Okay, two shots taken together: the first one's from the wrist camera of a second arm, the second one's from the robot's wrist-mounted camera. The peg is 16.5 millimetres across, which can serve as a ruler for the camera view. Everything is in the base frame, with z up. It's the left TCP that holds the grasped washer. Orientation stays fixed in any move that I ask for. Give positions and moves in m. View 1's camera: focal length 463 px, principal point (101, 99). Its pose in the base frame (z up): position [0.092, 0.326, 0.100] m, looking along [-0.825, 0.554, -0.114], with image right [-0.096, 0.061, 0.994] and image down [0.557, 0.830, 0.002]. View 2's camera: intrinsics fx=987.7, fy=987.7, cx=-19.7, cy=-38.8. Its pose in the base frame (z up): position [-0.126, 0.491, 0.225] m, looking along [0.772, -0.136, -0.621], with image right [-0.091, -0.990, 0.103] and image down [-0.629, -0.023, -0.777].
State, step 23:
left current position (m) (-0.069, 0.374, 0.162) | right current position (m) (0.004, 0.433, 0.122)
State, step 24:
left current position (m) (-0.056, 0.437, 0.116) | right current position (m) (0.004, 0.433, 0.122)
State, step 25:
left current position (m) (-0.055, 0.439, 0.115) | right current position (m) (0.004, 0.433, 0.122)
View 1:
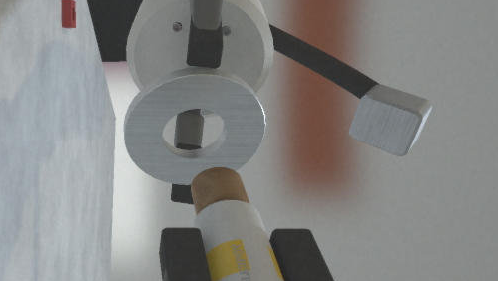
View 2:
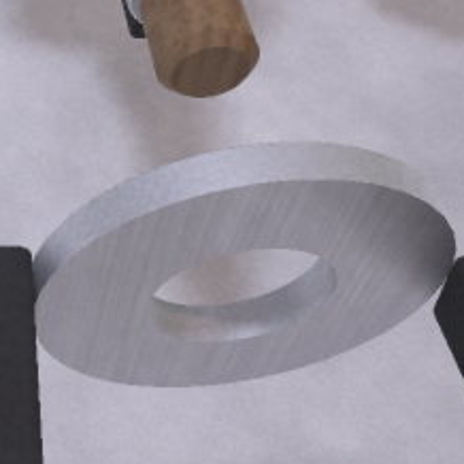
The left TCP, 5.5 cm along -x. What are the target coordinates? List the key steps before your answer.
Now at (-0.055, 0.439, 0.115)
Move by (-0.055, 0.000, 0.000)
x: -0.055 - 0.055 = -0.110
y: 0.439 + 0.000 = 0.439
z: 0.115 + 0.000 = 0.115
Final answer: (-0.110, 0.439, 0.115)
